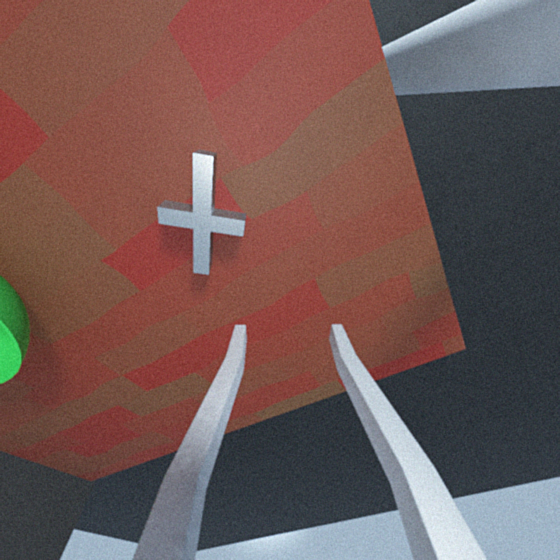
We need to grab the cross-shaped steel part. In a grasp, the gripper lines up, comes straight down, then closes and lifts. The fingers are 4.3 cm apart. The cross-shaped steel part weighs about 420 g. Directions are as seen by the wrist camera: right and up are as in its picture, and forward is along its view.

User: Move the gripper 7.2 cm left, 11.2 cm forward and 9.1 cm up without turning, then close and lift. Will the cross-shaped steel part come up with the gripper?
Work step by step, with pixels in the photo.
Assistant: Open fingertips: (185, 211) and (231, 212)
Their height above the table: 0.8 cm
Way in: a finger hits the cross-shaped steel part at (183, 221).
Answer: No.

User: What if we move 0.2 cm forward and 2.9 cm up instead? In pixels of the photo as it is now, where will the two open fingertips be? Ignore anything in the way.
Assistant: (246, 275) and (329, 275)

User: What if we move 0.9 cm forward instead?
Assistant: (248, 329) and (327, 328)

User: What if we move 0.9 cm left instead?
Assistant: (228, 332) and (312, 331)

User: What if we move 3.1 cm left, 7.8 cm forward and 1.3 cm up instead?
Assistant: (220, 296) and (273, 296)

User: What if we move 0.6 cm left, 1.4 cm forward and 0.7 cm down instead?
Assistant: (239, 340) and (315, 339)

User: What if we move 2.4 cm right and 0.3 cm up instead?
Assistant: (293, 326) and (376, 326)

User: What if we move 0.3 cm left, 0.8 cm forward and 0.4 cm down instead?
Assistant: (242, 336) and (322, 335)

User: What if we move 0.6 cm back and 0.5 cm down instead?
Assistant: (244, 346) and (332, 345)
